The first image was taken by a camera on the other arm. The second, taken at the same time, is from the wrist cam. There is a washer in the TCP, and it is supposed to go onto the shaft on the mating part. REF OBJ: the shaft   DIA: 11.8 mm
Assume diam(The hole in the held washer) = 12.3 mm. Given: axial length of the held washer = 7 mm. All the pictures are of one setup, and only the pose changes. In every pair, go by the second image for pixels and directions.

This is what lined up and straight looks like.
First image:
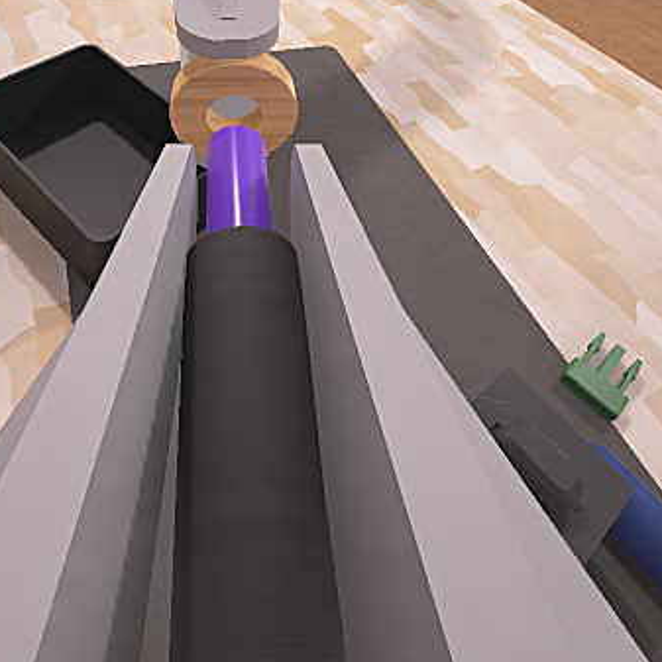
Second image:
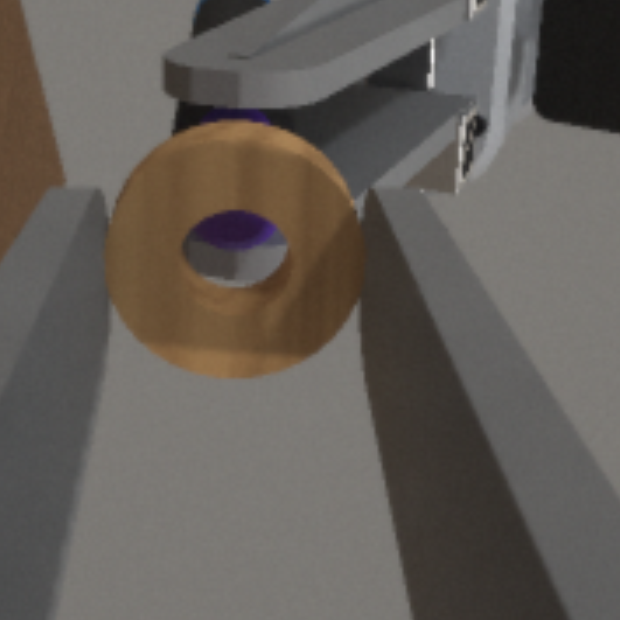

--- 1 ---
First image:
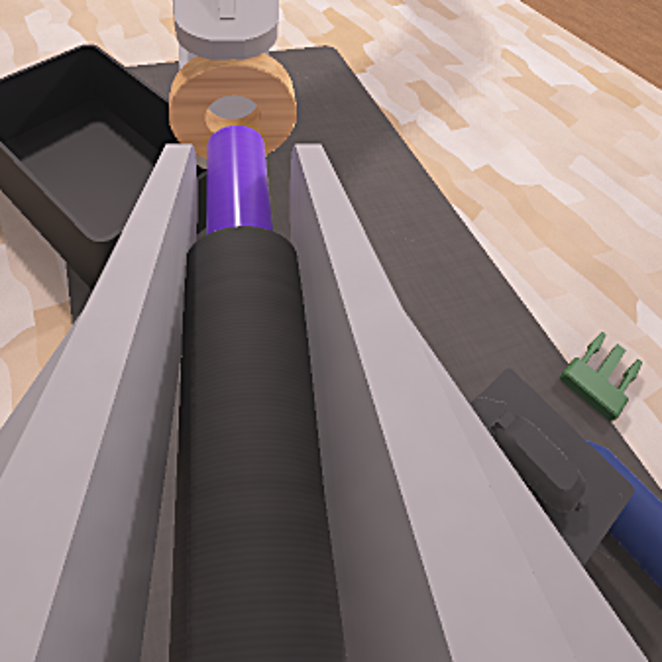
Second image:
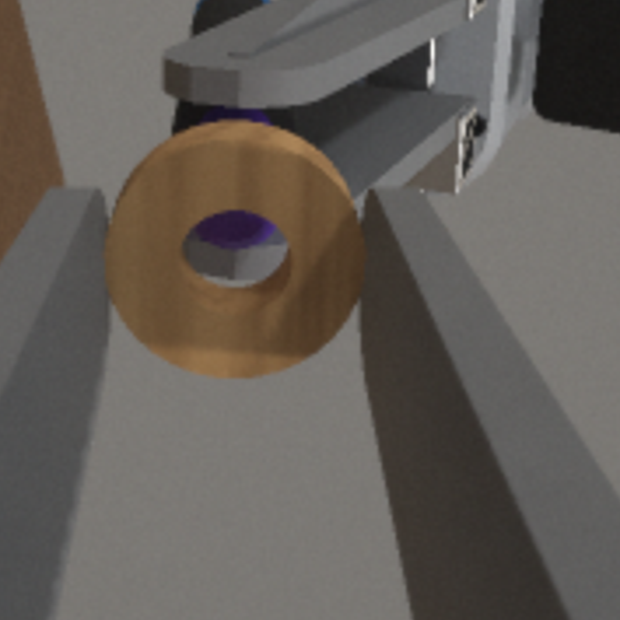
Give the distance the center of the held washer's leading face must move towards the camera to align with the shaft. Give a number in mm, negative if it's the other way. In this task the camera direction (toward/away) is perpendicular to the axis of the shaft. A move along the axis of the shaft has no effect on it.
0

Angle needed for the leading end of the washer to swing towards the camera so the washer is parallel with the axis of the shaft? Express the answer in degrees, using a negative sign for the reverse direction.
0
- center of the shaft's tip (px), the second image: (234, 211)

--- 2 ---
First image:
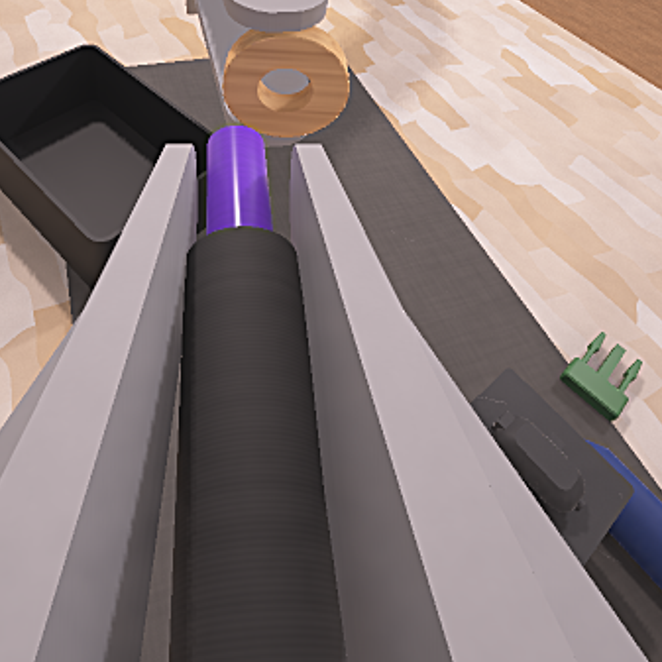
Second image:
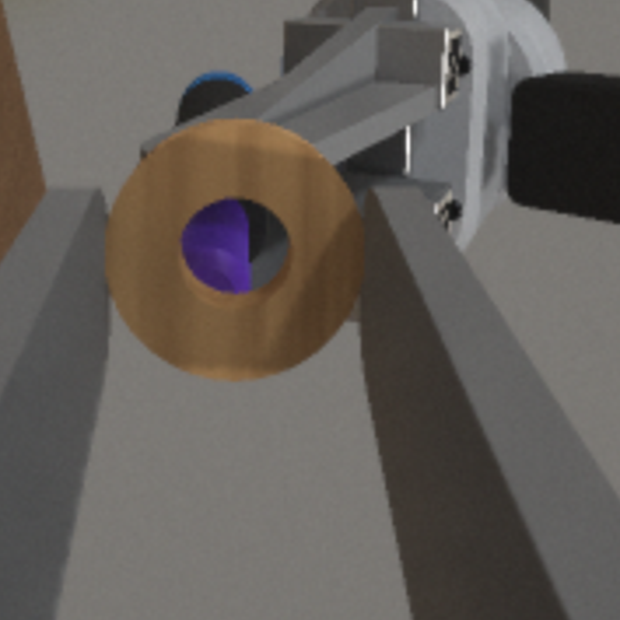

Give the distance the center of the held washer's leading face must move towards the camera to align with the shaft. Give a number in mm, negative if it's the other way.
-12

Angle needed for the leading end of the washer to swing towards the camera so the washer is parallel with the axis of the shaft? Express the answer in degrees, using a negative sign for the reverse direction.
7
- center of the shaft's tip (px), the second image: (204, 295)

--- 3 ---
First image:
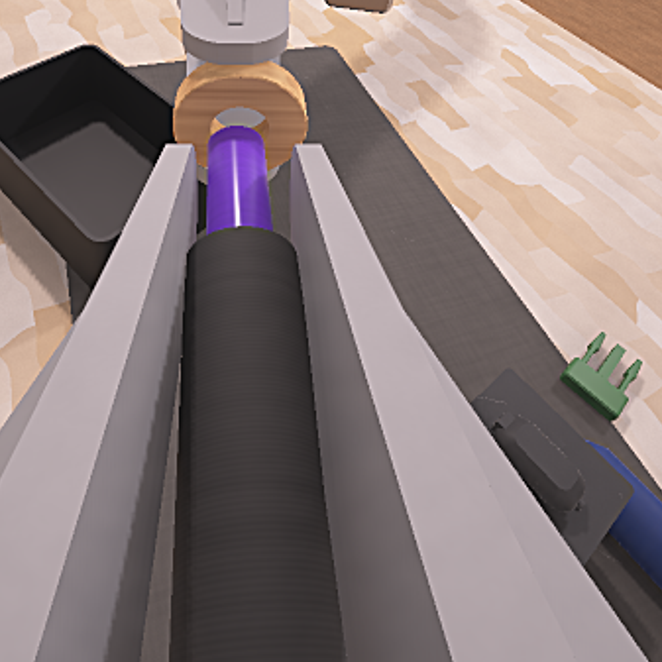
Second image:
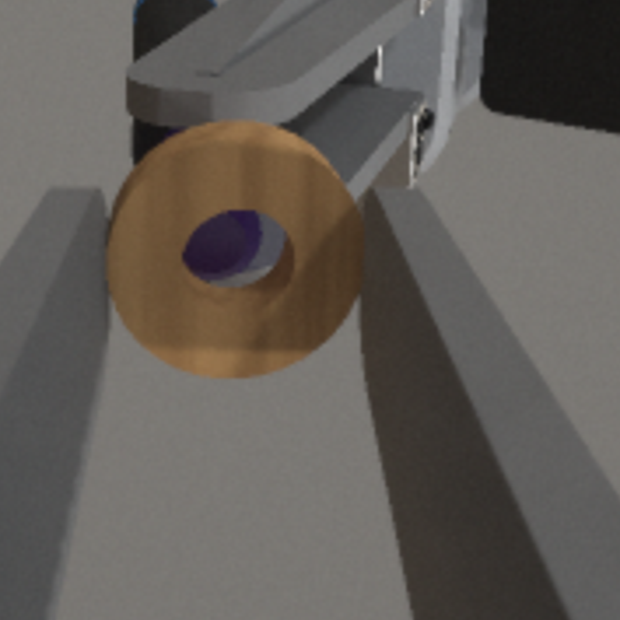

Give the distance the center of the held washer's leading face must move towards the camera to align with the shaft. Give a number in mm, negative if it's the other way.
-1

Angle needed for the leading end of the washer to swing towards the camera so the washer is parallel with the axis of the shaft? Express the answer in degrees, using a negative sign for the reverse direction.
2
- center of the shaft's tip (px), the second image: (213, 242)
